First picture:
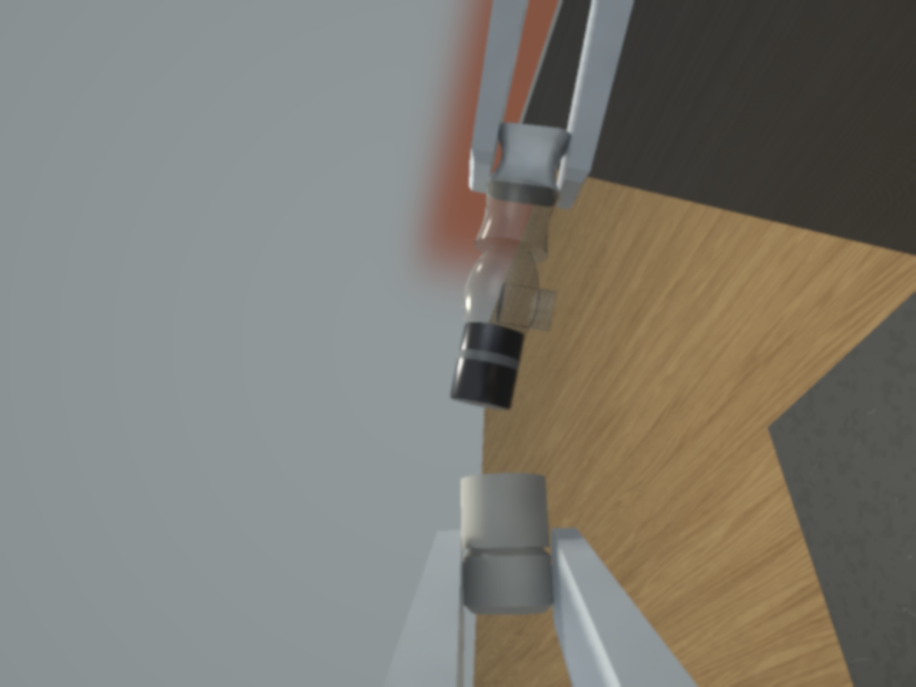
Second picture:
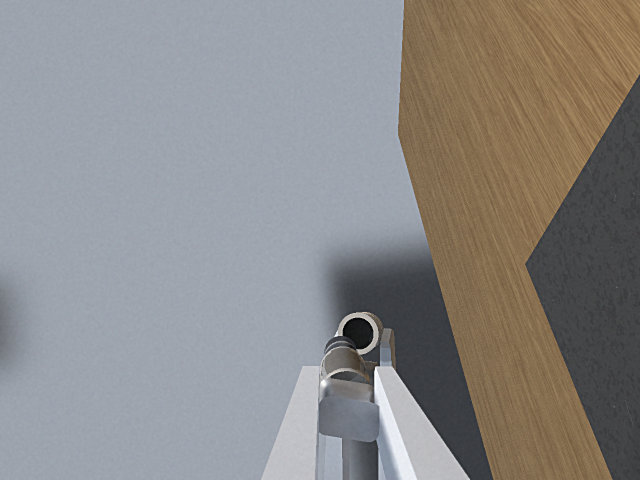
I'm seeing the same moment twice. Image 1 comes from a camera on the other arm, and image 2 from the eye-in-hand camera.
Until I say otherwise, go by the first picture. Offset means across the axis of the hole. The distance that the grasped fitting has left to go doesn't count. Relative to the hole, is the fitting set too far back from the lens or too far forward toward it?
Too far forward toward the lens, 6.4 mm.

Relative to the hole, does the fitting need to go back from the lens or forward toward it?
Back from the lens, 6.4 mm.

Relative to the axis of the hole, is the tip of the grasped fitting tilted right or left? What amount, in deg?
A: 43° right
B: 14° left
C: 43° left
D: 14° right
B

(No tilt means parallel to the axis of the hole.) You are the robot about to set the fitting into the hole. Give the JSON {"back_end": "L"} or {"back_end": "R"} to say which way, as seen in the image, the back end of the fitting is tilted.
{"back_end": "R"}

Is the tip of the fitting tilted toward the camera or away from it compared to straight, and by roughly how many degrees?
Away from the camera, 10°

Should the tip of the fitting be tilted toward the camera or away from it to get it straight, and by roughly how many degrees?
Toward the camera, 10°

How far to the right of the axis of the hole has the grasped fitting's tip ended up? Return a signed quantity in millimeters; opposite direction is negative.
-3.9

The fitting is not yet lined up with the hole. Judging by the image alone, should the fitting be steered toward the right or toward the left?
Toward the right
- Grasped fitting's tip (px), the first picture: (479, 404)
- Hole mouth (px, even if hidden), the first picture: (502, 478)
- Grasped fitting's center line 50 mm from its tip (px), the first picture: (527, 167)
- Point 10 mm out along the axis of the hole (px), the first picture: (500, 428)
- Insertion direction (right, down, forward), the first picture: [0.02, 0.94, -0.33]
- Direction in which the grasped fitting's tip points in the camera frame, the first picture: [-0.20, 0.97, -0.16]
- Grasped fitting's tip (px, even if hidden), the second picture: (340, 351)
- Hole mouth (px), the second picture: (357, 333)
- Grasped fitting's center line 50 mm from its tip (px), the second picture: (347, 407)
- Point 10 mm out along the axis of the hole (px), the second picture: (354, 335)
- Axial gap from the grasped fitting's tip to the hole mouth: 13.5 mm
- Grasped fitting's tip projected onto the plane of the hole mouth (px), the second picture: (346, 348)
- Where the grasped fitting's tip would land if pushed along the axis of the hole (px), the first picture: (482, 475)
